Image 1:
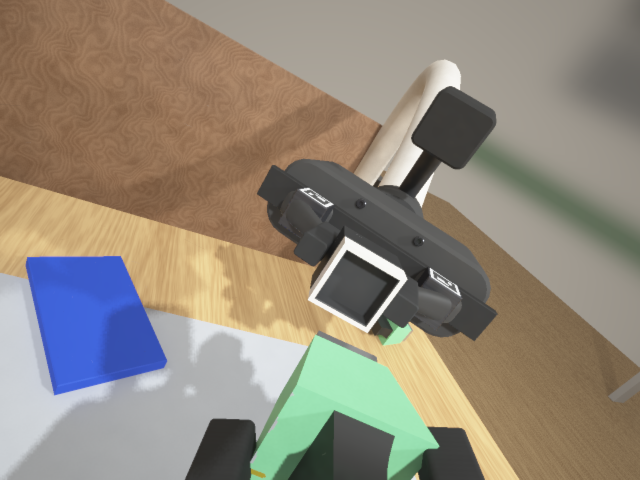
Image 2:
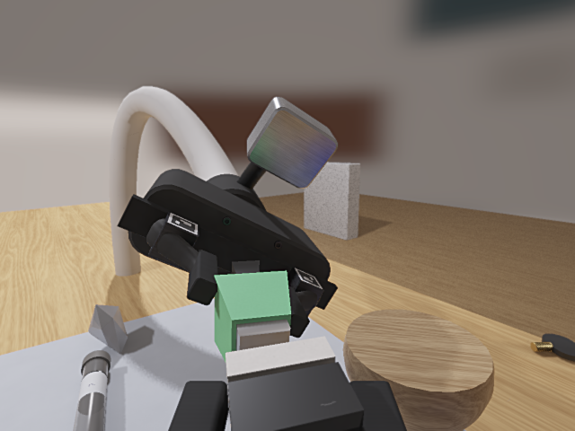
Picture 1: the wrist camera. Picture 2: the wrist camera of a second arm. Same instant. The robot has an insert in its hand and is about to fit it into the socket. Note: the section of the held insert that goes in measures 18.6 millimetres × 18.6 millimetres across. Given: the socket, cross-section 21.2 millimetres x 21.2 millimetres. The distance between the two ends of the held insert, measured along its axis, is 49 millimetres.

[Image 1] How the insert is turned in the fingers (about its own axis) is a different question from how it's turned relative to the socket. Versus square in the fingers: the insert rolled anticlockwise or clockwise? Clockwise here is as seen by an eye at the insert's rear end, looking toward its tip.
clockwise
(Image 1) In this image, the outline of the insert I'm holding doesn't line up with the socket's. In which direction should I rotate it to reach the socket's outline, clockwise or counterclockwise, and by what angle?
Clockwise, 4°.
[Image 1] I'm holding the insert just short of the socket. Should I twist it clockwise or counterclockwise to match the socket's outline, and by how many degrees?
Clockwise, 4 degrees.
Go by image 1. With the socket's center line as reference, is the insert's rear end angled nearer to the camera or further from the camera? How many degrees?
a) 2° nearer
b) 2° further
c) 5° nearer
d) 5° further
b
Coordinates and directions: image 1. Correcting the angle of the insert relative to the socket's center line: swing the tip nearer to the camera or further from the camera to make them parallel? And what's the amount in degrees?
further, 2°
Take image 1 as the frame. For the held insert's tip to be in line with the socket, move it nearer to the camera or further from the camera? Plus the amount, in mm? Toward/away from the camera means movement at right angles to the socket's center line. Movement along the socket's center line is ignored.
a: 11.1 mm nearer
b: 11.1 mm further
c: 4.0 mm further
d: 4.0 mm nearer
a
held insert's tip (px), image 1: x=332, y=365
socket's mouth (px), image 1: x=356, y=289
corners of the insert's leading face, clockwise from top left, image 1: x=319, y=330, x=374, y=355, x=345, y=398, x=293, y=375
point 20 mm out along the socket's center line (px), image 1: x=359, y=319
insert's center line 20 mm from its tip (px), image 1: x=332, y=421
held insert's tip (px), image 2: x=264, y=355
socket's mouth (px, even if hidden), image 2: x=277, y=384
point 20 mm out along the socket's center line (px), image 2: x=264, y=335
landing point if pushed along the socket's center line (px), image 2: x=280, y=423
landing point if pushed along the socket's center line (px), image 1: x=334, y=317
